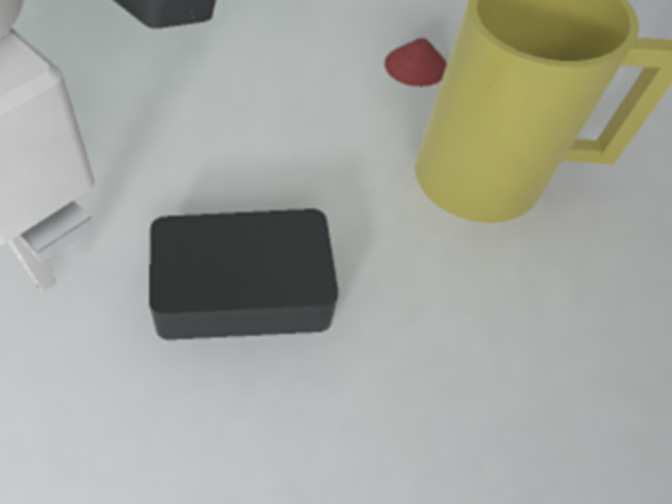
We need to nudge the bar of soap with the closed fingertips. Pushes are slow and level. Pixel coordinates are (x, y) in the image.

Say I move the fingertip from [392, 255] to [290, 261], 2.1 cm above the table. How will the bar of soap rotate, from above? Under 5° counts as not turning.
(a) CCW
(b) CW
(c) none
c
